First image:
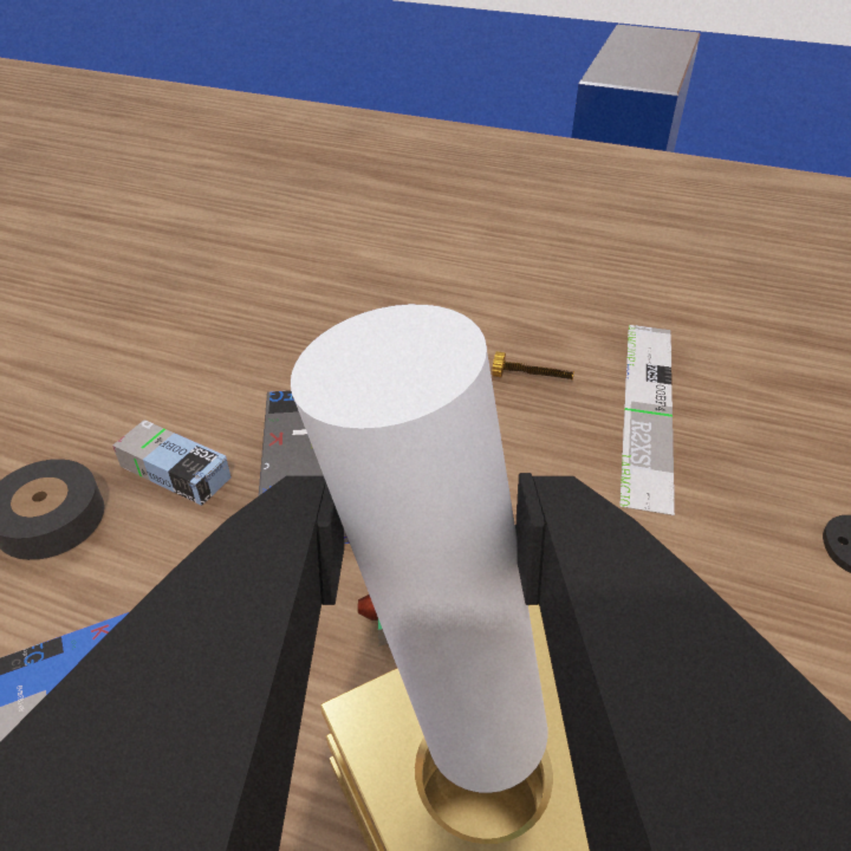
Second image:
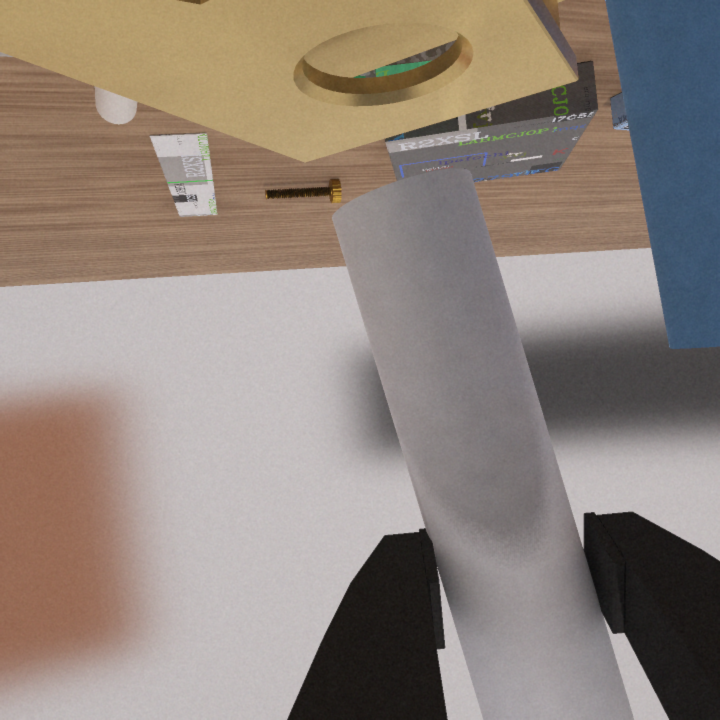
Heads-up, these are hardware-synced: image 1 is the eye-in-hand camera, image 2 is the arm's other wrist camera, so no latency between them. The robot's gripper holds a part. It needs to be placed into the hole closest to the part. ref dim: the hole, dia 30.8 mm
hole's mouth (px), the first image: [483, 769]
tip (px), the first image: [487, 731]
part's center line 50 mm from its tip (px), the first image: [451, 600]
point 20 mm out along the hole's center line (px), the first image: [488, 732]
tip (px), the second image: [400, 197]
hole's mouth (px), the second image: [382, 70]
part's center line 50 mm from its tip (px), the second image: [476, 450]
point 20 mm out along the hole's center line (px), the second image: [393, 173]
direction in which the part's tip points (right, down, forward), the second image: [-0.29, -0.96, -0.01]
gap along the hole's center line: 25.2 mm
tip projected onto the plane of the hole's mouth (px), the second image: [386, 64]
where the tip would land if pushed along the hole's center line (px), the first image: [481, 779]
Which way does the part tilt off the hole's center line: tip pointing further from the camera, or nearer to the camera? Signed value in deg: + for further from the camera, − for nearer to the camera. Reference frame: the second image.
-1.5
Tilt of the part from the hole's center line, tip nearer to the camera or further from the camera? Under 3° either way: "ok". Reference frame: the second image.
ok
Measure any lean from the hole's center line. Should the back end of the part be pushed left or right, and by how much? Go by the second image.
Left, 10.6°
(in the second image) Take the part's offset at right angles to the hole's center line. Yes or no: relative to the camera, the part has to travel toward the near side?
No
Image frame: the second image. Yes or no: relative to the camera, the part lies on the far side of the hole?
No
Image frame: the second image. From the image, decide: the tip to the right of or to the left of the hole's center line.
right
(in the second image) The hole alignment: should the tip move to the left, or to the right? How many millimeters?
left, 0.8 mm
